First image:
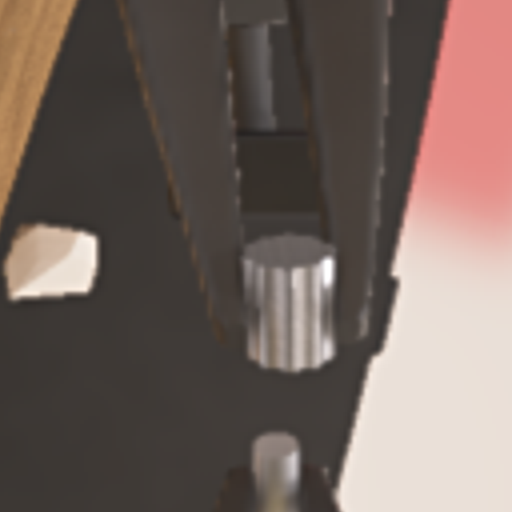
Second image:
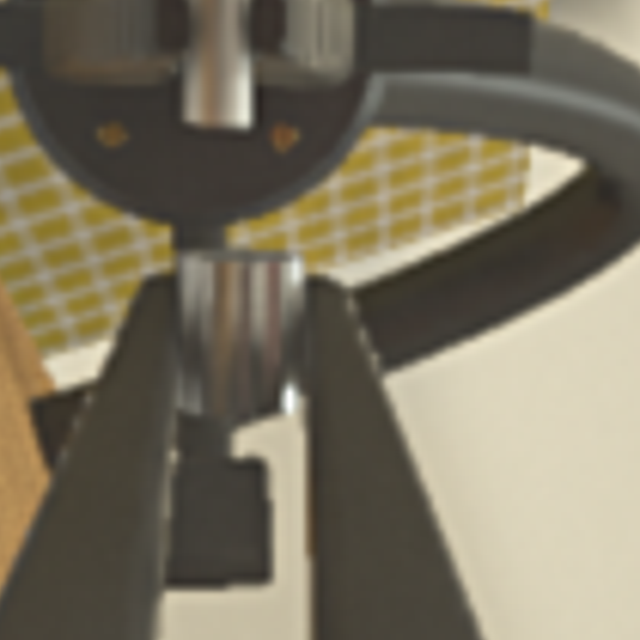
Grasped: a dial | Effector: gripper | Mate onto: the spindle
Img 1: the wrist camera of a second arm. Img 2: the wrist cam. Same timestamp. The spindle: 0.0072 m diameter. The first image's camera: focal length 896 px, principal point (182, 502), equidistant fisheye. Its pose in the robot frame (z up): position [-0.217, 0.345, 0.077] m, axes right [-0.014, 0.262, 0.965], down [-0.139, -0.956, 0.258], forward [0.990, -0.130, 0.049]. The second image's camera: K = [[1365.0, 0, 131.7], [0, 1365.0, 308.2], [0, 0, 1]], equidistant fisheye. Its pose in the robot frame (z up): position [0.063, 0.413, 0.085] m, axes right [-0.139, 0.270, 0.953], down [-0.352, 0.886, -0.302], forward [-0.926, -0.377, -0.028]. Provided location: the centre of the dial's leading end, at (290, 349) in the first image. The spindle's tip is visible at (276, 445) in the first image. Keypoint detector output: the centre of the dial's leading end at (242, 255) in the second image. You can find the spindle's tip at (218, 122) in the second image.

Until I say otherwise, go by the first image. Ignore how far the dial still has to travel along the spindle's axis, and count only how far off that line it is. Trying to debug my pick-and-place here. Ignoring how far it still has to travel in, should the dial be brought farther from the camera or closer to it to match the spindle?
Closer
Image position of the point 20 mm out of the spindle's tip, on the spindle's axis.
(273, 336)
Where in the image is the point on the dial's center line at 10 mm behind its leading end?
(289, 292)
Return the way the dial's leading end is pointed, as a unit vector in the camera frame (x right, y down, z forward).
[0.08, 0.78, 0.62]
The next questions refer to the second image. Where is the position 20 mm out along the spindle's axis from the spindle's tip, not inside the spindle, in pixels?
(216, 296)
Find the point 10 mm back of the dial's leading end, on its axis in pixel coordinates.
(241, 344)
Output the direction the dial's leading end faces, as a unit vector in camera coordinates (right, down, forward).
[0.00, -0.99, -0.17]
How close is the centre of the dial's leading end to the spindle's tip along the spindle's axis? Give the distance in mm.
14.4 mm
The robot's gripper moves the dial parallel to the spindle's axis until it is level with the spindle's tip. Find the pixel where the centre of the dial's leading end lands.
(244, 124)
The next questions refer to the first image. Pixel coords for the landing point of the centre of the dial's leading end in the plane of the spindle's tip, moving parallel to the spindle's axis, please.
(291, 424)
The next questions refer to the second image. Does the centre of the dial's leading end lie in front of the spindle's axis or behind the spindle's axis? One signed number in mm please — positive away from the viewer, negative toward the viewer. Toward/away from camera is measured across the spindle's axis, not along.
-6.1
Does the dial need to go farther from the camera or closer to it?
Farther from the camera, by 6.1 mm.
